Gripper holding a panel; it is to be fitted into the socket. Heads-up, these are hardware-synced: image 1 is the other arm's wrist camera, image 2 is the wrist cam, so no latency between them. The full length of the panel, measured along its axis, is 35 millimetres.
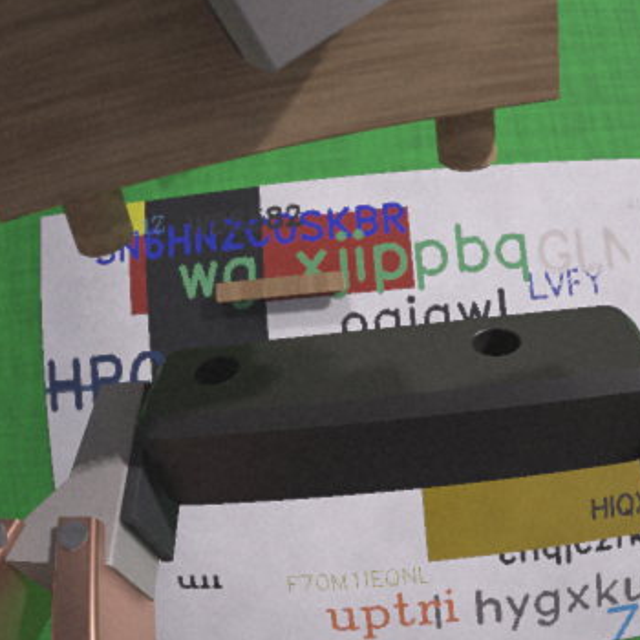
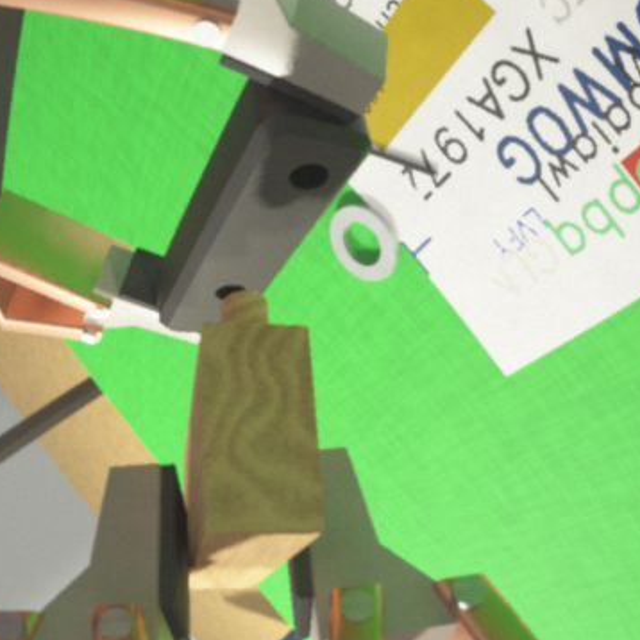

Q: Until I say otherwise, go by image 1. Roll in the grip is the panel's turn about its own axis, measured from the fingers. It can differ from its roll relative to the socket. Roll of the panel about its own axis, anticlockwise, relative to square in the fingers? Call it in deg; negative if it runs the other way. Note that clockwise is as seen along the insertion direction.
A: -9

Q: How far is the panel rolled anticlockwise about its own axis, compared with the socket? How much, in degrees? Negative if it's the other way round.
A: 13

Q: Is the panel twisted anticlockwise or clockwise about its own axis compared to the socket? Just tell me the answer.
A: anticlockwise

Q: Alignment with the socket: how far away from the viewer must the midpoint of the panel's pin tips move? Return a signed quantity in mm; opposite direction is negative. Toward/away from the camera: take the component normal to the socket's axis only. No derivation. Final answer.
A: 11

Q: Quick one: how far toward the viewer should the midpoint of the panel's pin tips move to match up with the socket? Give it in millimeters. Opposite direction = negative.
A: -11

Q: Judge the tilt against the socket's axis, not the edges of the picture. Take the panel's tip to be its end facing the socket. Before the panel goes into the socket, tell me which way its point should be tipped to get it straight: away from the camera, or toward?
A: Toward

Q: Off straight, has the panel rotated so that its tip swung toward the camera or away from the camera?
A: Away from the camera
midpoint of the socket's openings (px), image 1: (353, 356)
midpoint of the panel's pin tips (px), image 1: (289, 199)
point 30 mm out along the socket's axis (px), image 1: (322, 158)
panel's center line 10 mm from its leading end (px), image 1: (272, 113)
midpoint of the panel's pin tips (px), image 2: (228, 364)
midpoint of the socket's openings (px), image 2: (265, 242)
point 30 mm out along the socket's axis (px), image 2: (281, 380)
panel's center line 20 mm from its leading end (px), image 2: (232, 477)
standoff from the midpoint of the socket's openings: 29 mm
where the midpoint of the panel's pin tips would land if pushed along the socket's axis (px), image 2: (217, 225)
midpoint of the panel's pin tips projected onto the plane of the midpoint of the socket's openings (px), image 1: (328, 406)
